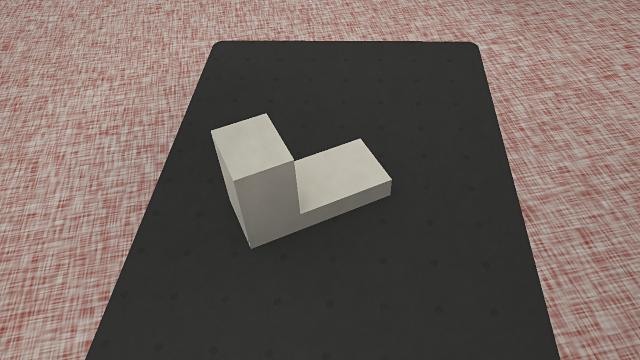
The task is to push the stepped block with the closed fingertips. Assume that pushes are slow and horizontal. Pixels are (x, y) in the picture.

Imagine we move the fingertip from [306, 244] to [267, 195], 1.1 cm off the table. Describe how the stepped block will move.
It slides, and turns clockwise by about 35° (seen from above).
